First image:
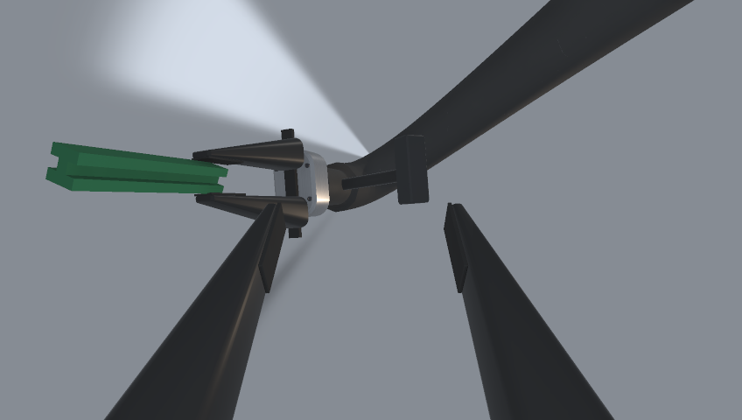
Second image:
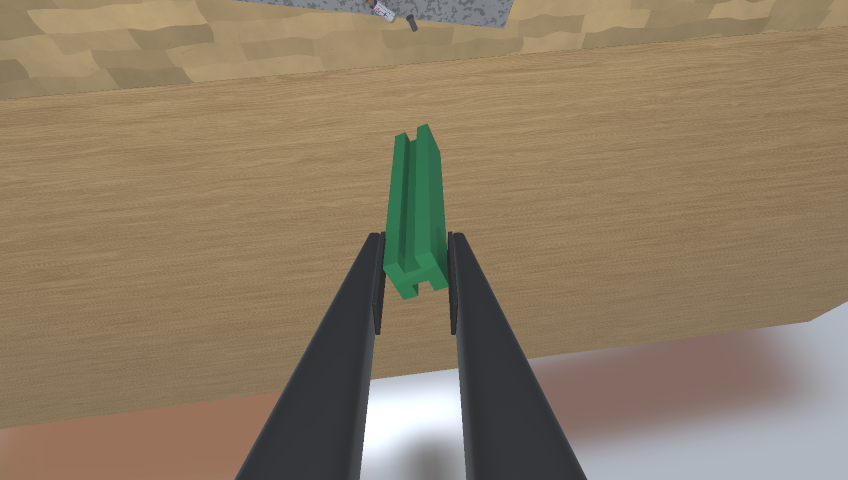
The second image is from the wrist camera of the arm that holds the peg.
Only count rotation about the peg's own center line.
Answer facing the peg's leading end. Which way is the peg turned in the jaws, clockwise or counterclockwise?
clockwise

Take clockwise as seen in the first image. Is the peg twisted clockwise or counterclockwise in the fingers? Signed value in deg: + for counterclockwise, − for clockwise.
-23
